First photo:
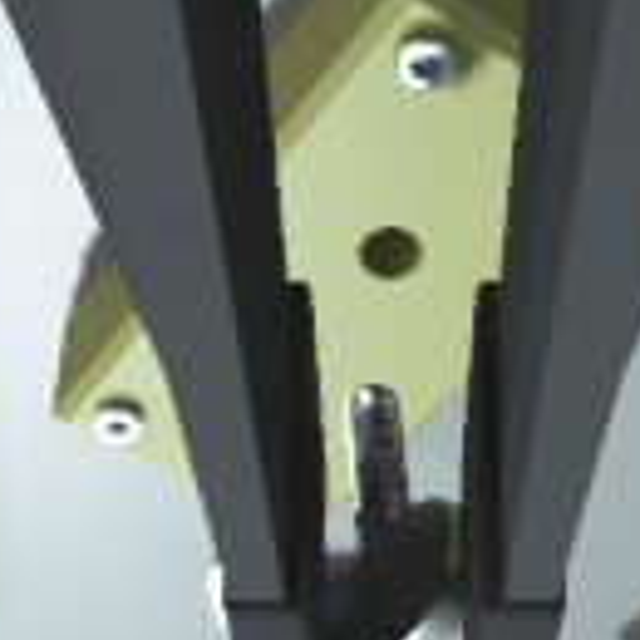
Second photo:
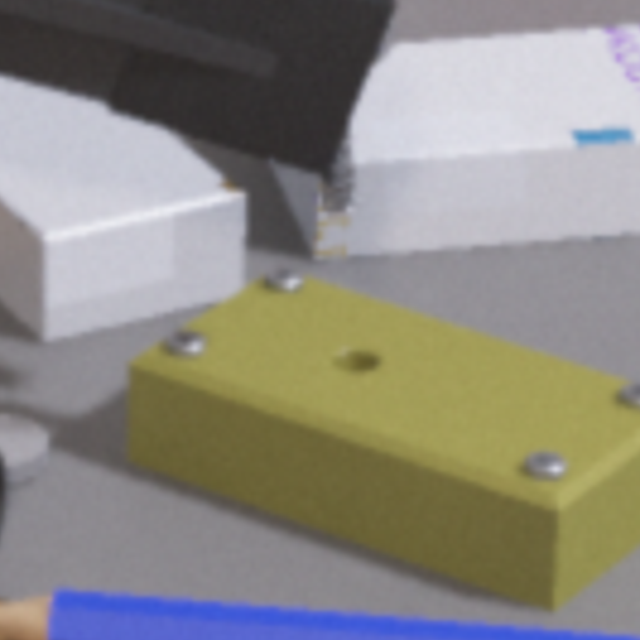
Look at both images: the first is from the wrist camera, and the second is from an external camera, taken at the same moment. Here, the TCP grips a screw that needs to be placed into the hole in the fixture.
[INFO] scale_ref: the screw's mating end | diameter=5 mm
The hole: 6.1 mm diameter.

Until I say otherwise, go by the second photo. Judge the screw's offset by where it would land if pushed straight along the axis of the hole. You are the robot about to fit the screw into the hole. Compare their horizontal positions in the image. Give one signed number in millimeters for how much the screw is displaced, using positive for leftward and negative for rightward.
+2.5 mm
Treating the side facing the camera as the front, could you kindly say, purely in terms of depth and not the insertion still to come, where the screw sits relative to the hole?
In front of it
